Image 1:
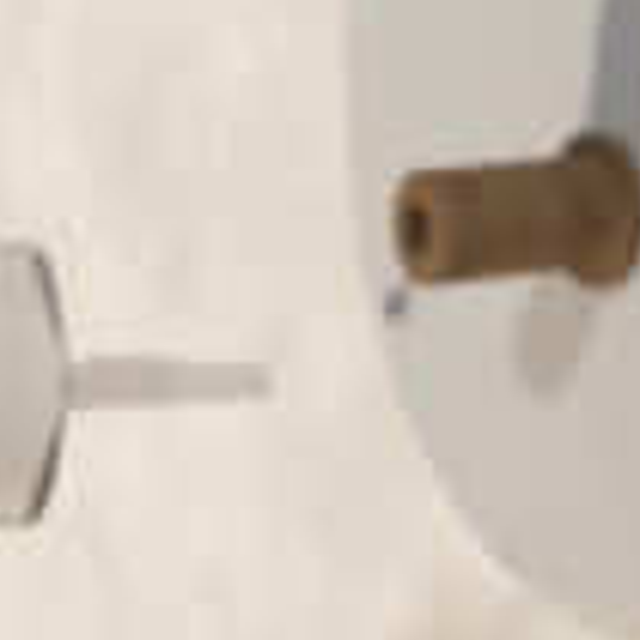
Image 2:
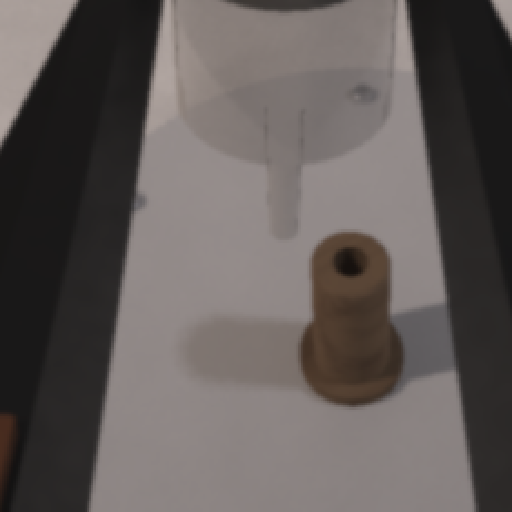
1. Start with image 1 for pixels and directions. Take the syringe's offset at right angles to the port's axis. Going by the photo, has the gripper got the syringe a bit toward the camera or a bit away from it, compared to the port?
A bit toward the camera, 0.9 mm.
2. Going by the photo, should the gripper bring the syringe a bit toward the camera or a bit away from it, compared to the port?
A bit away from the camera, 0.9 mm.
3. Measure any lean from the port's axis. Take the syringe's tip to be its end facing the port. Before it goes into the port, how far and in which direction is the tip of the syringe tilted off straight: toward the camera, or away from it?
2° toward the camera
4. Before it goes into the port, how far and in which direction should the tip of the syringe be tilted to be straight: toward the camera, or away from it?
2° away from the camera
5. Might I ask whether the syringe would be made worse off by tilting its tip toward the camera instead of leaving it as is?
Yes
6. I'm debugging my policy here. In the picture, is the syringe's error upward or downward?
Downward
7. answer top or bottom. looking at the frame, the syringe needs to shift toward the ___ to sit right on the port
top
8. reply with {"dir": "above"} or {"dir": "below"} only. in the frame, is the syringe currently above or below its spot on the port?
{"dir": "below"}
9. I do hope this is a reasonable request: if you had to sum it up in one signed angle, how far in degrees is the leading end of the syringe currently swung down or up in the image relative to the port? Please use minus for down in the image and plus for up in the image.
-5°
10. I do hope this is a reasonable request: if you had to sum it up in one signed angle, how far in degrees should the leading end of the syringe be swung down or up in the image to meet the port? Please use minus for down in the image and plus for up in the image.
+5°
